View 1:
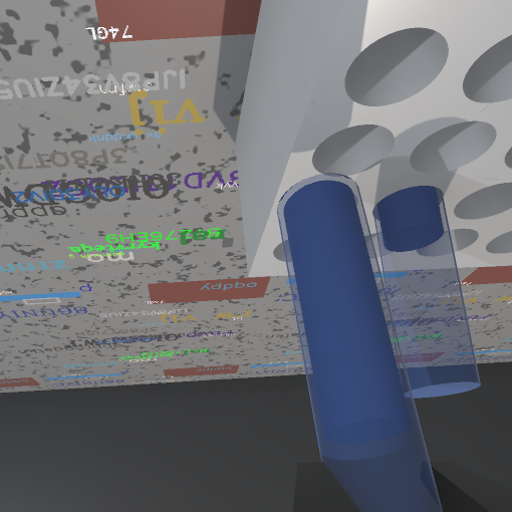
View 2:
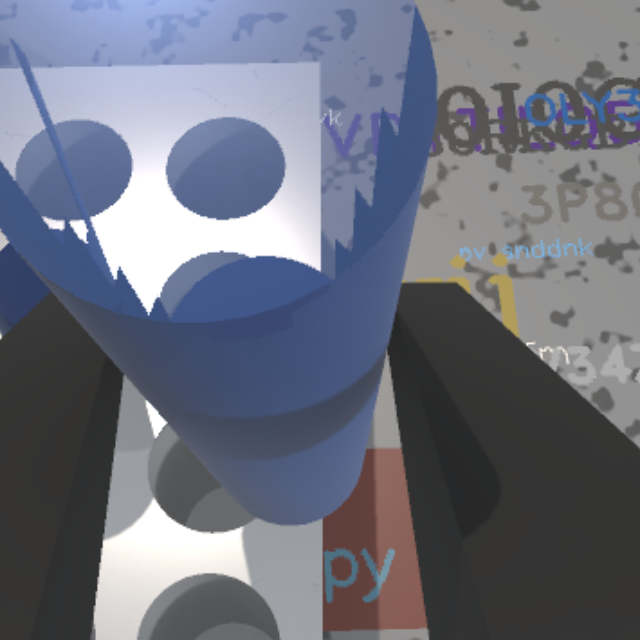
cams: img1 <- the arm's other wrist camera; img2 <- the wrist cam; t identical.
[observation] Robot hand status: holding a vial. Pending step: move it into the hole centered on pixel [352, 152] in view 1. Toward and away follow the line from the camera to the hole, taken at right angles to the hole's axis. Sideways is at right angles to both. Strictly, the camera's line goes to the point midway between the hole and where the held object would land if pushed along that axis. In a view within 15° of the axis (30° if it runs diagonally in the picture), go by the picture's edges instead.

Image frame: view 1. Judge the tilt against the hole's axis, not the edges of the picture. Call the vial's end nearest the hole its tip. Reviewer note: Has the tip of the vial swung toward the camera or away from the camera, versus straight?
The tip has swung 8° away from the camera.

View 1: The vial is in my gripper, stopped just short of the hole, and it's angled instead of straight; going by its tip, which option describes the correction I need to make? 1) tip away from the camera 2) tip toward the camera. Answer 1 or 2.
2

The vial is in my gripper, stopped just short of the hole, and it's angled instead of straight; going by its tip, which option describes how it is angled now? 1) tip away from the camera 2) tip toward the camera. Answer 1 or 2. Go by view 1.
1

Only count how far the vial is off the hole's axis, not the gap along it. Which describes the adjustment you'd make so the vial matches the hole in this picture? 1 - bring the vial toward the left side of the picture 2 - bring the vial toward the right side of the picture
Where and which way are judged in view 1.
2

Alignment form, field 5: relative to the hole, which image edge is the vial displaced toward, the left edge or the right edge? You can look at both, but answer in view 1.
Left edge

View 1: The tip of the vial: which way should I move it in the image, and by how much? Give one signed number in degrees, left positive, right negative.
-4°

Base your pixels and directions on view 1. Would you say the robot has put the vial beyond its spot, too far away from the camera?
No
